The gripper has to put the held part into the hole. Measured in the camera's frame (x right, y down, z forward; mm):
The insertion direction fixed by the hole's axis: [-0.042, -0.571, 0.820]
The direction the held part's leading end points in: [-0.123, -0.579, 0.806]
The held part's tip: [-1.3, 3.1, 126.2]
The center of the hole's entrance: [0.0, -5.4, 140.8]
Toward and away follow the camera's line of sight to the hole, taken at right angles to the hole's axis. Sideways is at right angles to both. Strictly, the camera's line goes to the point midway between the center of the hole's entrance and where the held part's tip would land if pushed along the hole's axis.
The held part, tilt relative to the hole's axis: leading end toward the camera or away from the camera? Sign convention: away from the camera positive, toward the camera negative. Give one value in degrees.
-1

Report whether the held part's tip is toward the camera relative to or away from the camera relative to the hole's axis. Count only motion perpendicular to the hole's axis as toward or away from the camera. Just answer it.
toward

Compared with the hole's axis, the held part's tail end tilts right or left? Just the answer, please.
right

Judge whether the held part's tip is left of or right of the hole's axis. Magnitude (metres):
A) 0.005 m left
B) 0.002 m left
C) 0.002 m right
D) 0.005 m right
B
